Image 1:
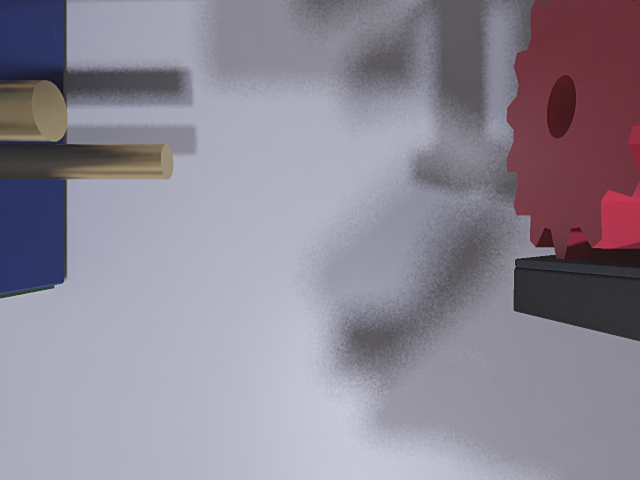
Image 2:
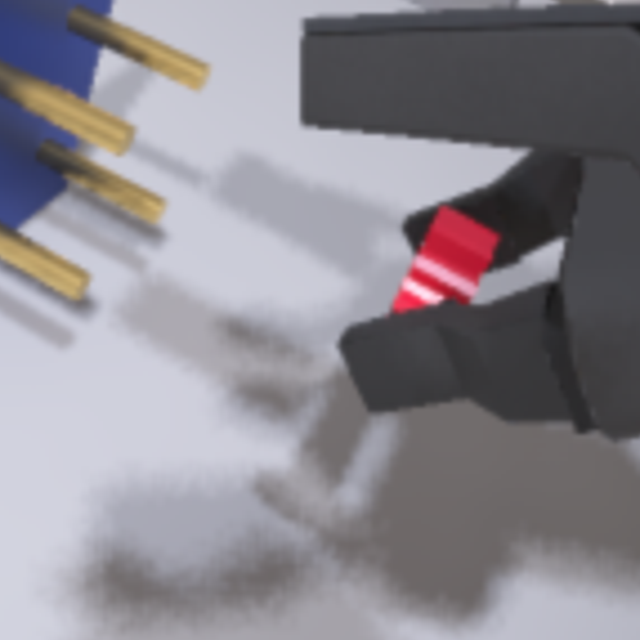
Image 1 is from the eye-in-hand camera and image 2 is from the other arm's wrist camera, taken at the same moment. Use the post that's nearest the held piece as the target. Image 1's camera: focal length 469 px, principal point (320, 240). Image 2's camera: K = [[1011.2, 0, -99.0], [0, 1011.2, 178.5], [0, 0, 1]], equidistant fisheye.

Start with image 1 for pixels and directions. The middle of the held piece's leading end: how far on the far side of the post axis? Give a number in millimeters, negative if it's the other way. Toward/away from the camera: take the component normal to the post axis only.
3
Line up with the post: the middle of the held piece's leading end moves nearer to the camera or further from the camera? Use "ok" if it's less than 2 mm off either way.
Nearer
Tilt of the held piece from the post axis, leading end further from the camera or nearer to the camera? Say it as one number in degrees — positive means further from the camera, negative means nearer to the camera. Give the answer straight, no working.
0
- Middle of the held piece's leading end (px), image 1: (560, 107)
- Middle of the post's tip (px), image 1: (50, 111)
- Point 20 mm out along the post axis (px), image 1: (169, 110)
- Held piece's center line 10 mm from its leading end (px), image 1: (622, 107)
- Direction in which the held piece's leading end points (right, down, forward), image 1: [-1.00, -0.01, 0.03]
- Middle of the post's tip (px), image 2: (127, 141)
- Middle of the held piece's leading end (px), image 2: (399, 291)
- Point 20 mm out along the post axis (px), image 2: (189, 173)
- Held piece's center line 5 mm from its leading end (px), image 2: (415, 300)
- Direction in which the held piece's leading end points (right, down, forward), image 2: [-0.77, -0.44, 0.46]
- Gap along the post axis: 85 mm
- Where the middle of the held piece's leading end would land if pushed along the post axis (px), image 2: (126, 147)
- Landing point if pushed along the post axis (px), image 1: (59, 109)
